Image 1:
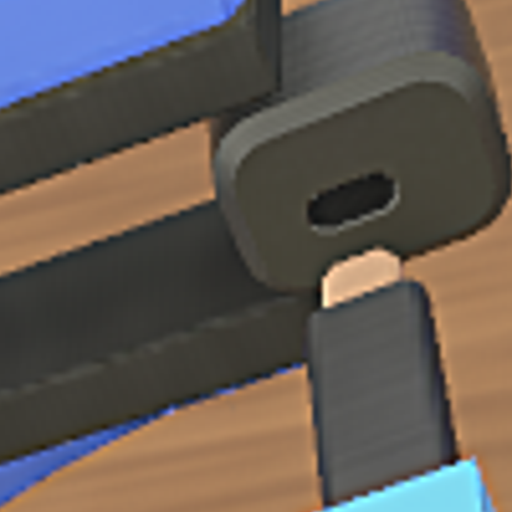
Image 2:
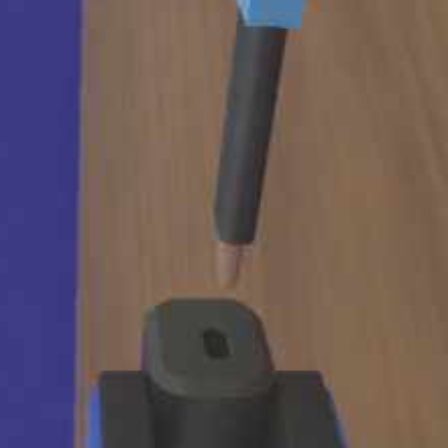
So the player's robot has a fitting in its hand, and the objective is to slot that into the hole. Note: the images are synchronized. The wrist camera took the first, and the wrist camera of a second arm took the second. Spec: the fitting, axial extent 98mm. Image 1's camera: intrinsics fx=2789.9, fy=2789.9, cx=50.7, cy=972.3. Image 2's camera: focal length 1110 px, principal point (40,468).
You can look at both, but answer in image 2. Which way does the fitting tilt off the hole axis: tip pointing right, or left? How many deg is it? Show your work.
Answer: Tip at (226,279)
30 mm back along its center line: (260,31)
If it were straight, that would be at (257,30)
The difference has a component of 2.9 px right
At about 9.72 px/mm, that's 2.9 / 9.72 = 0.3 mm
Its tail end leans asin(0.3 / 30) = 1° that way, so its tip points left
Answer: left, 1 degree
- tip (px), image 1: (359,266)
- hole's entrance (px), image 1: (351,203)
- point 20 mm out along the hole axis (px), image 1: (371,339)
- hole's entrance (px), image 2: (216,342)
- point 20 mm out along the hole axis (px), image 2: (235,200)
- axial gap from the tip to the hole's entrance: 9.4 mm
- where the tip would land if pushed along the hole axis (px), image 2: (217,343)
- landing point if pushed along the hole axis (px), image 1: (350,204)
